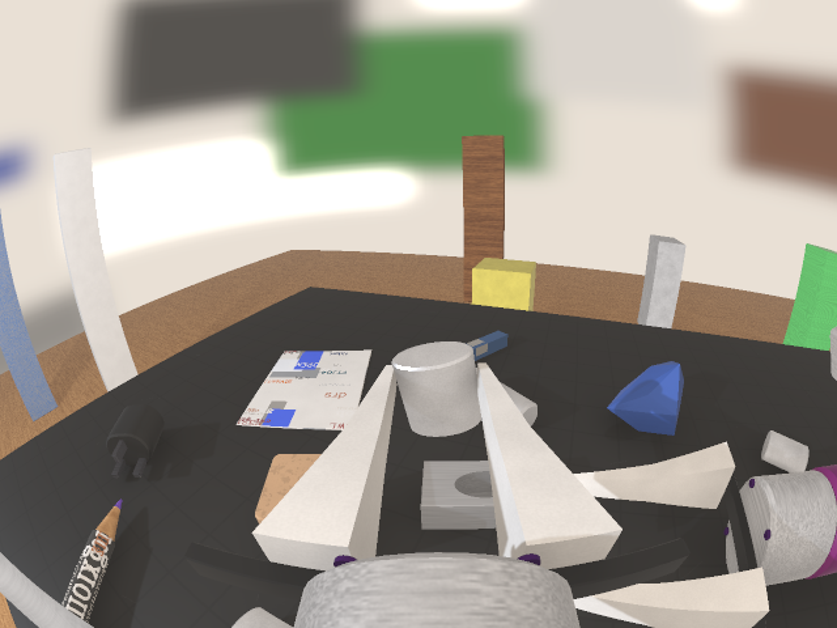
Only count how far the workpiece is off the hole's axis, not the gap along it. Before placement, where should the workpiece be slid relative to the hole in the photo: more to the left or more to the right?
It should be slid more to the right.
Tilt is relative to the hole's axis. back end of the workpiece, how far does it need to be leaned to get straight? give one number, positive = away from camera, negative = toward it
+7°
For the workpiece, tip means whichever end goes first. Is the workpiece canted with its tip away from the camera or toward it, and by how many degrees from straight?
Tip away from the camera, 7°
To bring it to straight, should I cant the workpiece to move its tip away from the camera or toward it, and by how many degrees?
Tip toward the camera, 7°
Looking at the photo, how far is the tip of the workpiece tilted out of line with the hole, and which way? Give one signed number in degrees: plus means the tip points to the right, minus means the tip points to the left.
8°
